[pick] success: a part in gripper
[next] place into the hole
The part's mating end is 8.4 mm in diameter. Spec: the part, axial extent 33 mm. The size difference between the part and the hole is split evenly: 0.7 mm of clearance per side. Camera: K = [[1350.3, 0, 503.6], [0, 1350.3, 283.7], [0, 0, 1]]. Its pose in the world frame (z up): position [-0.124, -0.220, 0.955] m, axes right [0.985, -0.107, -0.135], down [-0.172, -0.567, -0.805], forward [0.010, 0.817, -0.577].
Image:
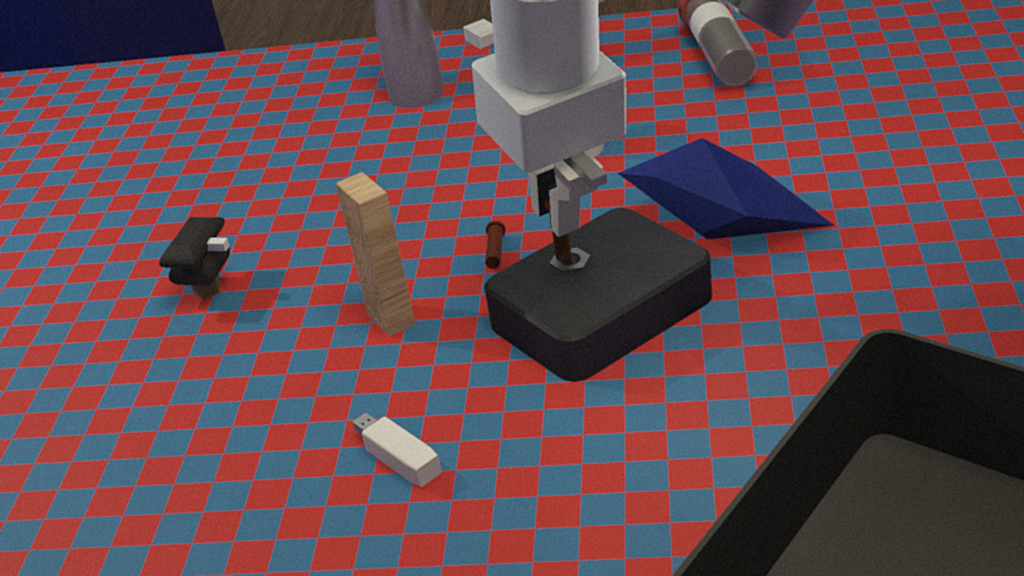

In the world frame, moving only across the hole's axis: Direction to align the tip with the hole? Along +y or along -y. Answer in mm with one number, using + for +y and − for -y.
-2.9
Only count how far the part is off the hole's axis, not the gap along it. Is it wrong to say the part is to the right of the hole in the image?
Yes
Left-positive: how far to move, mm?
-3.0 mm
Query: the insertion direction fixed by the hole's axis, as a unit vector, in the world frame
[0.00, 0.00, -1.00]
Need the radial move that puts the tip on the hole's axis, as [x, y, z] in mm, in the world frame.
[2.8, -2.9, 0.0]
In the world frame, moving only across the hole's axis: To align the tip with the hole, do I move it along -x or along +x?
+x
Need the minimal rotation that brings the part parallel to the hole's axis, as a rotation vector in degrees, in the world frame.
[0, 0, 0]
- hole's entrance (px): x=569, y=258
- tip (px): x=563, y=256
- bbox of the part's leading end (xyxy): [555, 251, 571, 261]
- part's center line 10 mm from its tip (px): x=561, y=240
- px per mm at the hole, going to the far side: 1.1
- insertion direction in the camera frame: [0.13, 0.81, 0.58]
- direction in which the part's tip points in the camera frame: [0.13, 0.81, 0.58]
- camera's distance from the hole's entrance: 68.5 cm
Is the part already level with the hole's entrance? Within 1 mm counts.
yes
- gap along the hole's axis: 0.1 mm
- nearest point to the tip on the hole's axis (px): x=569, y=258
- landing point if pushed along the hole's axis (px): x=563, y=256
